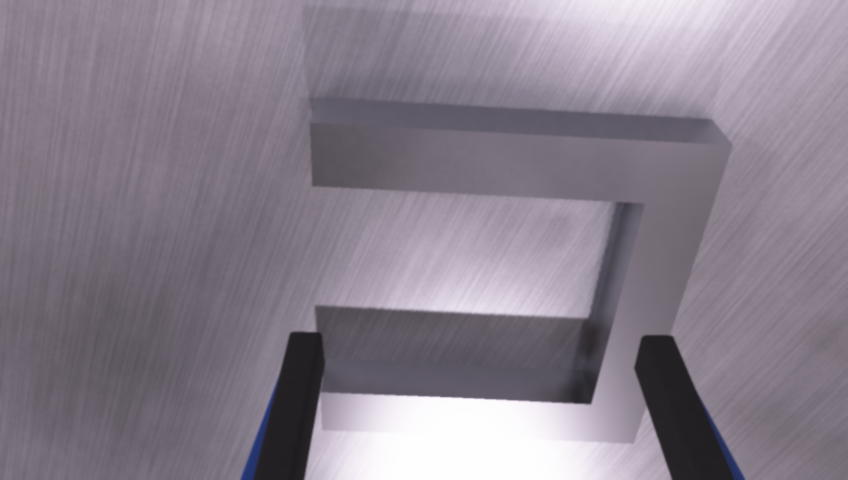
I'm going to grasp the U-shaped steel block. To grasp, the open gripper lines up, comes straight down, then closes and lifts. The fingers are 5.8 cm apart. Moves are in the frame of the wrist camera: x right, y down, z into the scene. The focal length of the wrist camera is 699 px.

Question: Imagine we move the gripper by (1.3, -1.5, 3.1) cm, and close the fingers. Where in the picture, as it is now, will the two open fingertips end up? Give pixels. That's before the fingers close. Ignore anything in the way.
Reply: (401, 262) and (654, 265)

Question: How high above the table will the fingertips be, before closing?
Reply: 0.8 cm

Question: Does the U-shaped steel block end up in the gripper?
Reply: No
